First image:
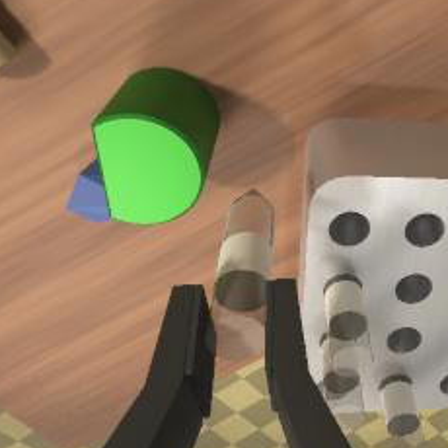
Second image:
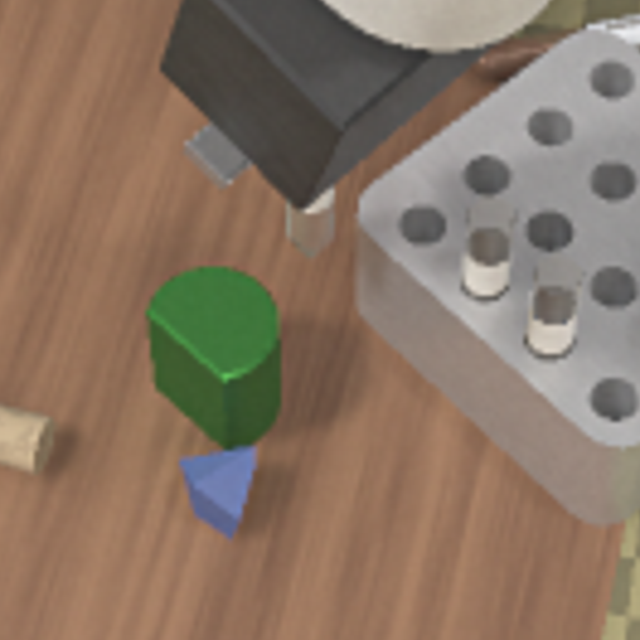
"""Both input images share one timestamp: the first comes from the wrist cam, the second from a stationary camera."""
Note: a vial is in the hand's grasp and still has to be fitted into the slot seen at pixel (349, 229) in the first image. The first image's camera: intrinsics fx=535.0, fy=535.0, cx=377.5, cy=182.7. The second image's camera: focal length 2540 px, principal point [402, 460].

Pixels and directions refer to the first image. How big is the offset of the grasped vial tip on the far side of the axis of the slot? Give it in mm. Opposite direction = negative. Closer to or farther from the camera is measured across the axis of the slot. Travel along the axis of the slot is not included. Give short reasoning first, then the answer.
The first image: tip at [253, 193], slot at [349, 229]
The second image: tip at [310, 253], slot at [422, 225]
Let g be the gap along the axis, d the offset away from the first image's camera, and s the offset to the right in the first image
s ≈ -27.2 mm
In the first image it looks -14.3 mm out along the axis: 0.58 g + 0.81 d + 0.12 s = -14.3
In the second image it looks -9.1 mm out along the axis: 0.56 g - 0.52 d + 0.64 s = -9.1
Solving: g = 1.3 mm, d = -14.6 mm
Answer: -14.6
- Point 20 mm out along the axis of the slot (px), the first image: [356, 271]
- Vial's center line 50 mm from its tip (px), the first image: [238, 321]
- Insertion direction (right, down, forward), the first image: [-0.14, -0.49, 0.86]
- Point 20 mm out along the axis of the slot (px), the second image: [425, 181]
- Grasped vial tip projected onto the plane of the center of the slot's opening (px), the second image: [310, 256]
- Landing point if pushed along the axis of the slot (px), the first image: [253, 191]
